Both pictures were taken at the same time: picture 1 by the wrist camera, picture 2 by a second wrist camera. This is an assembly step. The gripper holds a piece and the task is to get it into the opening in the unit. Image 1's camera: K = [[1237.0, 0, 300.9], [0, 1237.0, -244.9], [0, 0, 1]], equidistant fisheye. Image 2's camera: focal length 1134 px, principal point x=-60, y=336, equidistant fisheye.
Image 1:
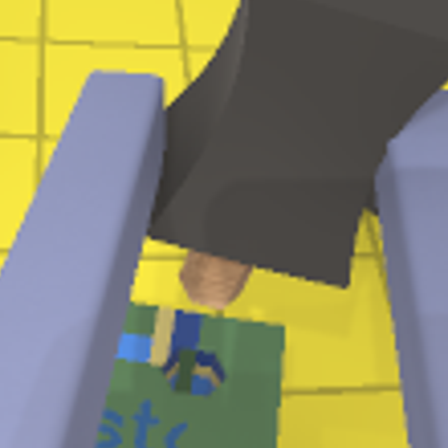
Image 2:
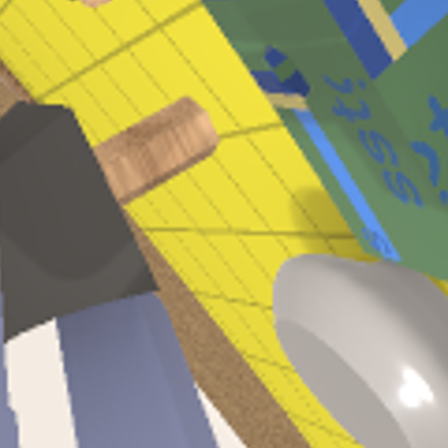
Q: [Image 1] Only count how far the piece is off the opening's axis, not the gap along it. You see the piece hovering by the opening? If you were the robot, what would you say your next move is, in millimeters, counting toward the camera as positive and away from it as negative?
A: +5.0 mm
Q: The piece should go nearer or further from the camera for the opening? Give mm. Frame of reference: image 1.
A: Nearer, 5.0 mm.
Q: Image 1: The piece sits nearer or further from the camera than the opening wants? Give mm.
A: Further, 5.0 mm.
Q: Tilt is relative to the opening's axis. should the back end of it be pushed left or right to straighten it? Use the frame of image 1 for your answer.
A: left
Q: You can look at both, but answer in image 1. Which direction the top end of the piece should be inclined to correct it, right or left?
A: It should be inclined to the left.
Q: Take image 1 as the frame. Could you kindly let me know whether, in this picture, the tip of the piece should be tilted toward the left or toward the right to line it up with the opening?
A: The tip should be tilted toward the right.
